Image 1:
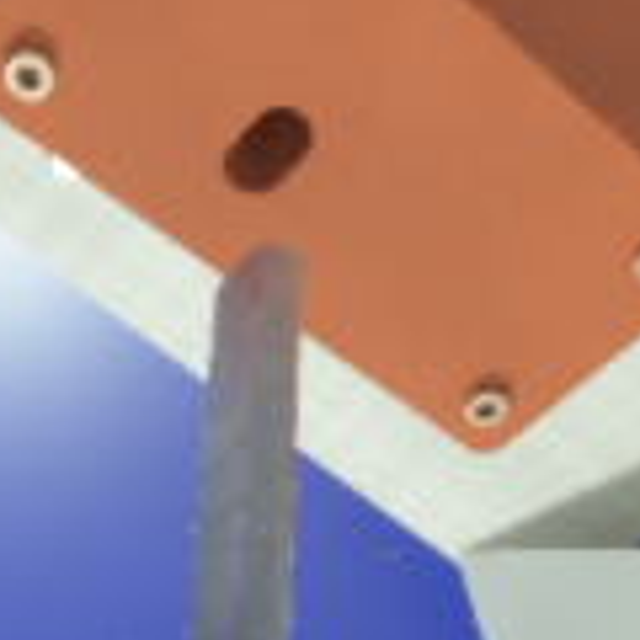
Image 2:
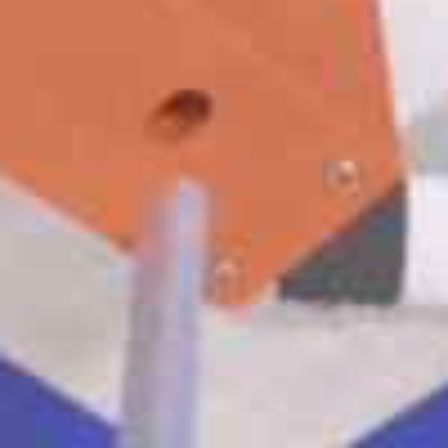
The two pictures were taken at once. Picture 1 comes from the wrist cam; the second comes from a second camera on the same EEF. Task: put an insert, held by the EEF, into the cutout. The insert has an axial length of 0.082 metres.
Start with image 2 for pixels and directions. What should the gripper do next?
It's lined up and straight, so push it straight in.
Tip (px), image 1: (258, 283)
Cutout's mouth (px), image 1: (268, 151)
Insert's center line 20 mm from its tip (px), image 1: (247, 471)
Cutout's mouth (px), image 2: (178, 118)
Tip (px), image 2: (172, 207)
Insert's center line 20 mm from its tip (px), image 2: (162, 341)
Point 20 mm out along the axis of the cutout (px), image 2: (170, 231)
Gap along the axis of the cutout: 16 mm
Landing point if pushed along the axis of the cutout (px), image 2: (178, 118)
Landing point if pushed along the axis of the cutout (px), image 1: (267, 151)

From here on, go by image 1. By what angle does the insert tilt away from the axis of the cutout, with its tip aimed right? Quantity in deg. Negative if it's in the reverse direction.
0
